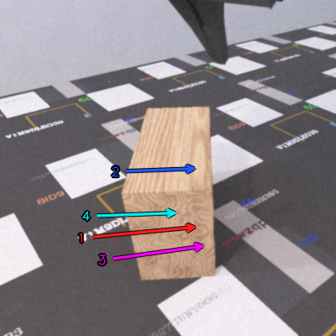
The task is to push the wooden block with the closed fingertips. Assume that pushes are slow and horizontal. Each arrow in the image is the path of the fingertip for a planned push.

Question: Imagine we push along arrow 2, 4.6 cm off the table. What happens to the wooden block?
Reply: It slides, and turns clockwise by about 20° (seen from above).
